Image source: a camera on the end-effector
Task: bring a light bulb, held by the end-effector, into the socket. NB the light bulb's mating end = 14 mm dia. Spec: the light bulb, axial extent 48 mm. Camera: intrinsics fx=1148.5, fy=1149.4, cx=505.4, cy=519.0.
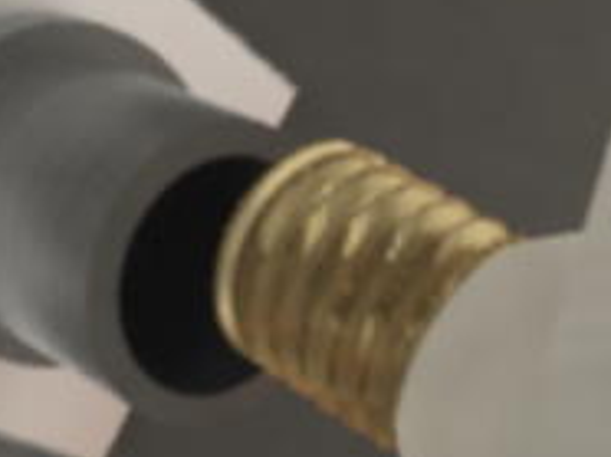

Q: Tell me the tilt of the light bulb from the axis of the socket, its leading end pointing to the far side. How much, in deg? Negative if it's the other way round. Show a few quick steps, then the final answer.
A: If it were straight, the light bulb would be seen about 46° from end-on
It's seen about 54° from end-on
Its tail end leans 54 - 46 = 8° to the far side, so its leading end points to the near side
=> -8
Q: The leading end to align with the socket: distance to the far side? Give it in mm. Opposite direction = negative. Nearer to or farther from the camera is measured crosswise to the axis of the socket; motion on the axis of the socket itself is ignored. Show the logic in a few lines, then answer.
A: Leading end at [299, 250], socket at [225, 280]
Gap along the axis ≈ 2.4 mm
Pushed straight in, it lands at [271, 237]
Its miss has a component of 24.6 px to the far side
Scale that way ≈ 12.75 px/mm
Offset = 24.6 / 12.75 = 1.9 mm
=> -1.9
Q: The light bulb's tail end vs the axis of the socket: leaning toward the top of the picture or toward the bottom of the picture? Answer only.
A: down
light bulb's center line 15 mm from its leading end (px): [498, 371]
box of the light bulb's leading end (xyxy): [210, 138, 377, 352]
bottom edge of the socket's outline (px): [175, 393]
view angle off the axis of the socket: 44°
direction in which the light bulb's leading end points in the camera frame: [-0.78, -0.52, 0.36]
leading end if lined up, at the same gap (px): [252, 294]
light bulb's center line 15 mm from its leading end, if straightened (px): [493, 339]
